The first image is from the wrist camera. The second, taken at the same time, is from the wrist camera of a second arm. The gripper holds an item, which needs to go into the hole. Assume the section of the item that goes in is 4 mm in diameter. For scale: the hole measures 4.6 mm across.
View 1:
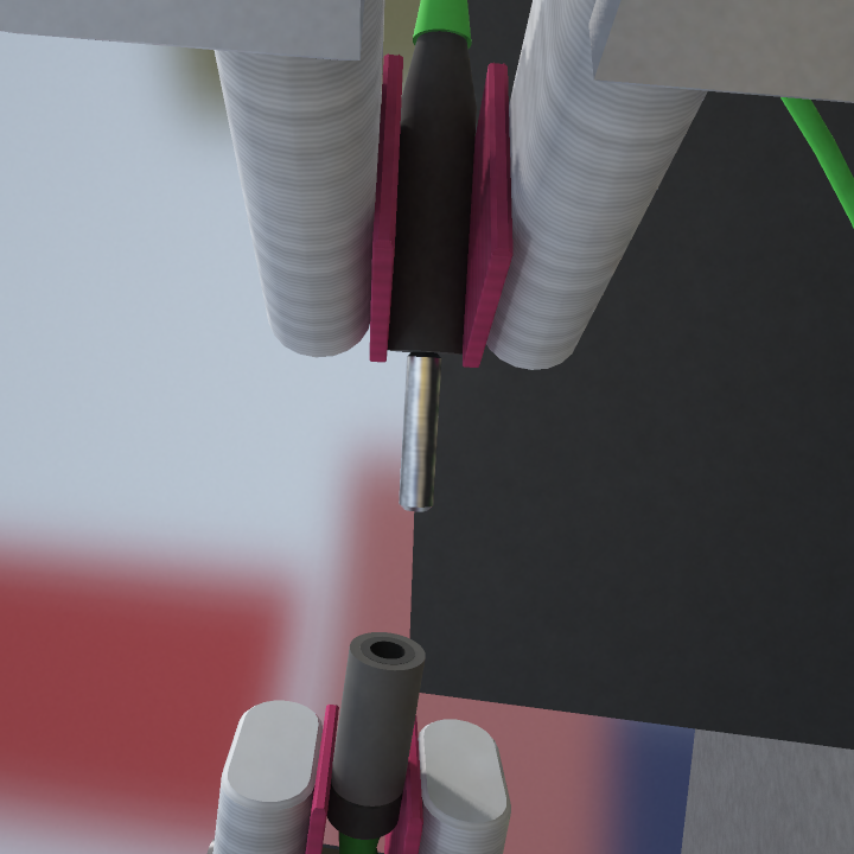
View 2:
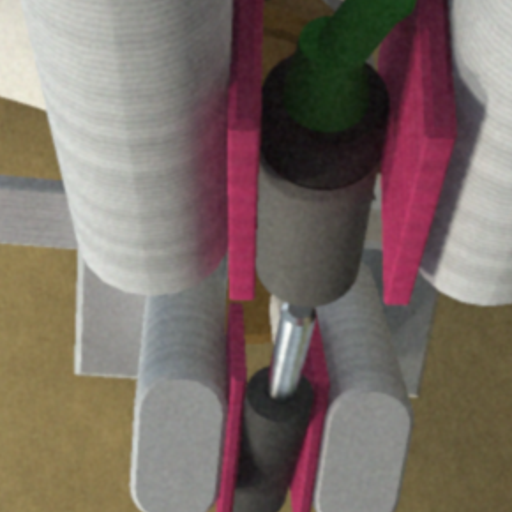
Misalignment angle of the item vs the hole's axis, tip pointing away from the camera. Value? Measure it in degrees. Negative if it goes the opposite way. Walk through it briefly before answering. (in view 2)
Tip at (299, 308)
50 mm back along its center line: (253, 507)
If it were straight, that would be at (283, 464)
The difference has a component of 47.3 px towards the camera
At about 6.33 px/mm, that's 47.3 / 6.33 = 7.5 mm
Its tail end leans asin(7.5 / 50) = 9° that way, so its tip points away from the camera
Final answer: 9

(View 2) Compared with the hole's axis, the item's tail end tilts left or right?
left

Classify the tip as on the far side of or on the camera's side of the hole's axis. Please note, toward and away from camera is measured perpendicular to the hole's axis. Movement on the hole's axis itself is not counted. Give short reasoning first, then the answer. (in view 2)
View 2: tip at (299, 308), hole at (307, 261)
View 1: tip at (415, 509), hole at (387, 650)
Let g be the gap along the axis, d the offset away from view 2's camera, and s the offset to the right in view 2
s ≈ -0.3 mm
In view 2 it looks 5.4 mm out along the axis: 0.51 g - 0.86 d = 5.4
In view 1 it looks 15.8 mm out along the axis: 0.89 g - 0.46 d + 0.08 s = 15.8
Solving: g = 21.0 mm, d = 6.1 mm
Final answer: far side
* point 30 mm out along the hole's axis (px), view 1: (422, 422)
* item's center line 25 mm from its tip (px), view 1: (428, 290)
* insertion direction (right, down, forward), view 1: [-0.15, 0.97, 0.20]
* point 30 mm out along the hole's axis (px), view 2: (293, 391)
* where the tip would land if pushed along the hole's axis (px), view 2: (310, 205)
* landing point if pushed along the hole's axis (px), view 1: (389, 675)

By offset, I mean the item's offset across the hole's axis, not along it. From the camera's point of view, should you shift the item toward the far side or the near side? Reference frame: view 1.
The far side

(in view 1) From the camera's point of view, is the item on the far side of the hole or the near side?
The near side
